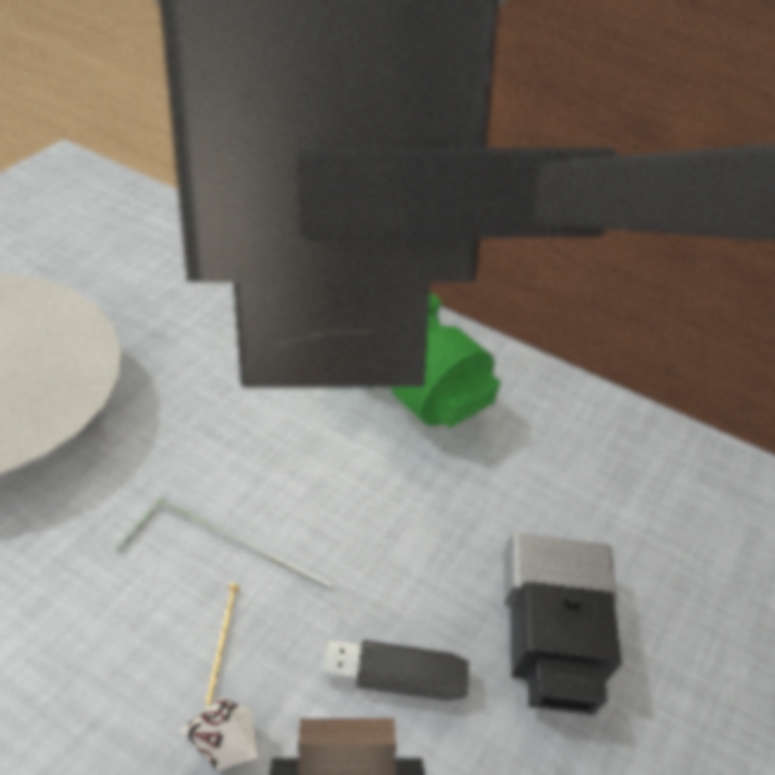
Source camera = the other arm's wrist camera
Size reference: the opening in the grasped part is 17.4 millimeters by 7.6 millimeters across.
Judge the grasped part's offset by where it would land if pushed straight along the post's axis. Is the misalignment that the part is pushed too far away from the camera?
Yes

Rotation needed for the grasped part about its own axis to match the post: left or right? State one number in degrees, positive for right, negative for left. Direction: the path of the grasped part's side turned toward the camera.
-1

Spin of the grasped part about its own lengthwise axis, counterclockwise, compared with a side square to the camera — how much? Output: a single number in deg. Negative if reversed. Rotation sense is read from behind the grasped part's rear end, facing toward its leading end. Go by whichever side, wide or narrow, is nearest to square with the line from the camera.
0

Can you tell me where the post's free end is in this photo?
(347, 731)

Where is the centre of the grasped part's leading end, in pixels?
(332, 376)

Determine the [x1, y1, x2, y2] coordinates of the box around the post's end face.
[297, 718, 396, 744]

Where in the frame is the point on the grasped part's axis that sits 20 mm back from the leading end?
(331, 205)

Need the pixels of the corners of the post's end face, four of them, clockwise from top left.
(299, 718), (394, 718), (396, 744), (297, 744)

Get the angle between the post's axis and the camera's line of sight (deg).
49

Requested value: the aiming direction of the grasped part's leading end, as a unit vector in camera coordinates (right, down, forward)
[0.00, 0.88, 0.47]

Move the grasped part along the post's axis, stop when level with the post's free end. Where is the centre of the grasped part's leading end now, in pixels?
(335, 721)

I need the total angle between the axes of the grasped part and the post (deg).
0
